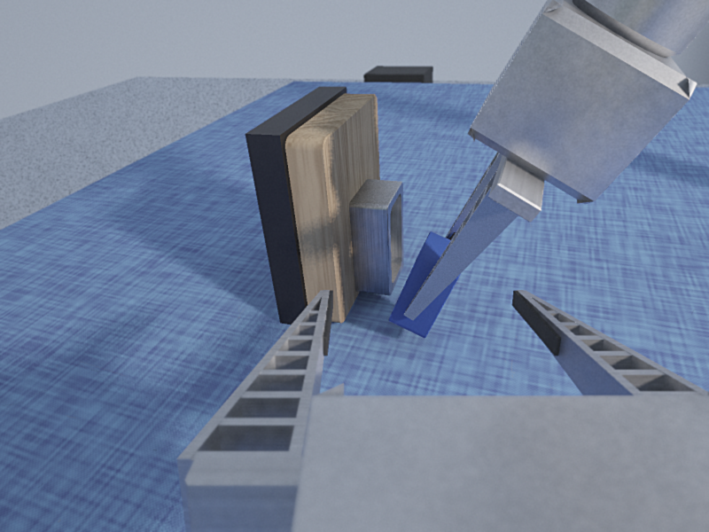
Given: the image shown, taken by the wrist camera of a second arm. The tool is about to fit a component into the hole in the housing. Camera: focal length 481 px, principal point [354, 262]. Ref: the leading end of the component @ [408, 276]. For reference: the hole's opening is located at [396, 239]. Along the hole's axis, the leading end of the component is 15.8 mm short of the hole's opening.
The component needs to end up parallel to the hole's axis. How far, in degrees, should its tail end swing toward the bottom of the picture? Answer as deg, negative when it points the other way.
-19
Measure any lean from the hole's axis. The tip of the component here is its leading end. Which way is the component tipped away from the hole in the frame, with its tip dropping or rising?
rising
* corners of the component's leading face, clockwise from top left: [431, 228], [400, 296], [386, 323], [418, 253]
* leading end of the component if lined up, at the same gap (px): [423, 241]
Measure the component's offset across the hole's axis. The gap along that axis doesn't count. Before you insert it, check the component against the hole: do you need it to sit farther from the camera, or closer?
Farther
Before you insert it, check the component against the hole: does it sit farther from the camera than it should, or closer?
Closer
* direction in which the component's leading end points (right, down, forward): [-0.90, -0.43, 0.13]
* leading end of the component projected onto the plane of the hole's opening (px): [378, 273]
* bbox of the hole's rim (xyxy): [390, 190, 402, 286]
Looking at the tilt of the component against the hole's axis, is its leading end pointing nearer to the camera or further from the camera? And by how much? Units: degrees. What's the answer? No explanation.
9 degrees nearer
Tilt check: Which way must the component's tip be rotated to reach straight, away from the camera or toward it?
The tip must be rotated 9° away from the camera.
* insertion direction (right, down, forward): [-0.95, -0.12, 0.29]
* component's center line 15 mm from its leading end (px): [436, 289]
